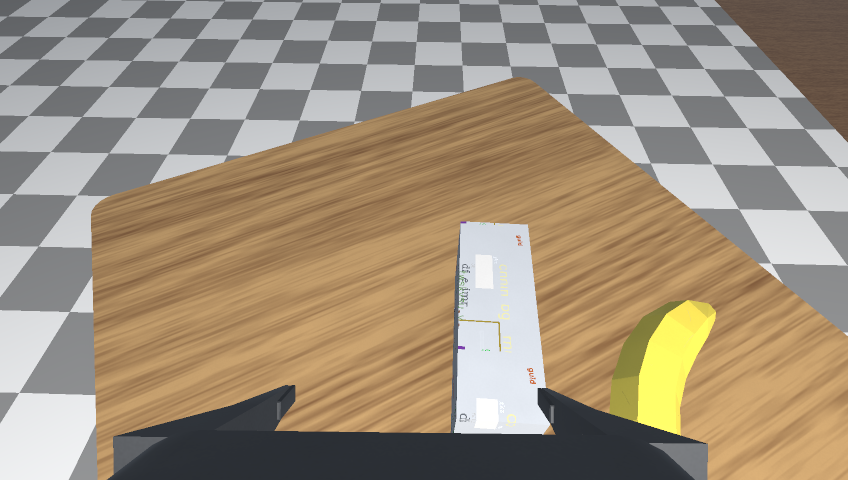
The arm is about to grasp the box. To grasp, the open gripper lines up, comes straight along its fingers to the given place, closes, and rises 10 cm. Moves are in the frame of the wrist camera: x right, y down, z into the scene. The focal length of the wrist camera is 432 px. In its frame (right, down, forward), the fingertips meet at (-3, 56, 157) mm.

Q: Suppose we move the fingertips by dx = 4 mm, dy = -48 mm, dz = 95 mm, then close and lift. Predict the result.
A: A finger hits the box on the way in.

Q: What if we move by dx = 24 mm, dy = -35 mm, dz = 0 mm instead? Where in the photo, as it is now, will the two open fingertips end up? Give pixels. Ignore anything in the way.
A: (360, 298) and (602, 300)

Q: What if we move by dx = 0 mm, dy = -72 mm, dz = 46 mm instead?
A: (324, 205) and (511, 206)
